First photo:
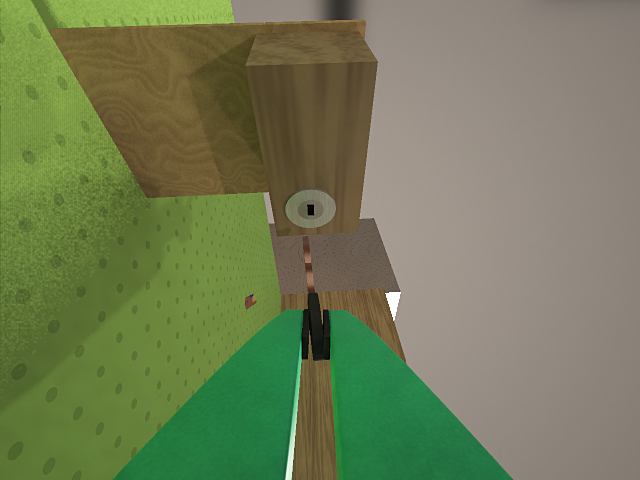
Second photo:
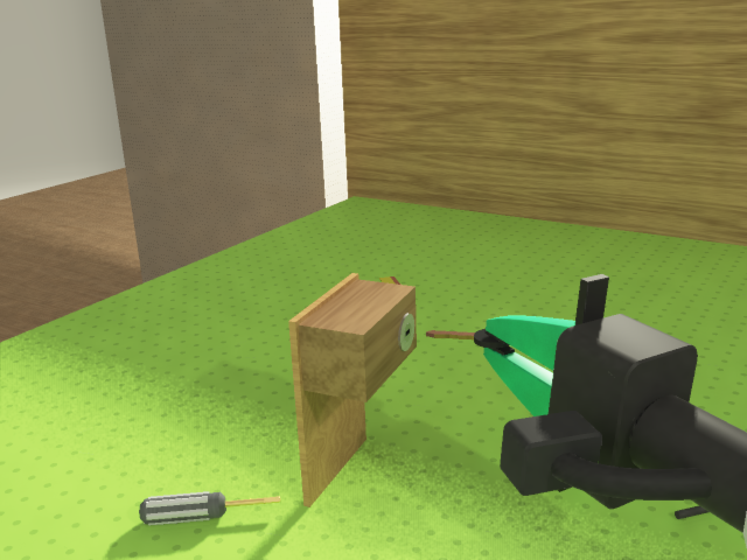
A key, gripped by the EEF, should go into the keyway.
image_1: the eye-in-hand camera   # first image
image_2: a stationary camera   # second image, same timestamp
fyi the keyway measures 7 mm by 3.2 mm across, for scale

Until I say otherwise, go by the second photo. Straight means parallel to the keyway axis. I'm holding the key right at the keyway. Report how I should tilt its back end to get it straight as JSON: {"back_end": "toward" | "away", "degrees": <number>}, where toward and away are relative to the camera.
{"back_end": "toward", "degrees": 3}
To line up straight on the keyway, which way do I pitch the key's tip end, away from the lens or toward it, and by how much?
Away from the lens, 3°
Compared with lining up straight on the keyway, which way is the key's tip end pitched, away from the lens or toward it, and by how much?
Toward the lens, 3°
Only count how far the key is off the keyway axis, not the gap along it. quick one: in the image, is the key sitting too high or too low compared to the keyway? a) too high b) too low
a
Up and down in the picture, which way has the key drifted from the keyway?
Up
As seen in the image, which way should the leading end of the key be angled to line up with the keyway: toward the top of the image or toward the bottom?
top
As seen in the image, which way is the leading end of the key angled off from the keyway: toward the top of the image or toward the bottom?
bottom
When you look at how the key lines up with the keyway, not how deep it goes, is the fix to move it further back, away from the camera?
No
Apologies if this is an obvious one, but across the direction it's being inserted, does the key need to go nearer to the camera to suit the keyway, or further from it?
nearer
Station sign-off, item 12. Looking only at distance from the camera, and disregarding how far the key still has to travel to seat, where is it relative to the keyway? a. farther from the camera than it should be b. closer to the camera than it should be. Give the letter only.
a
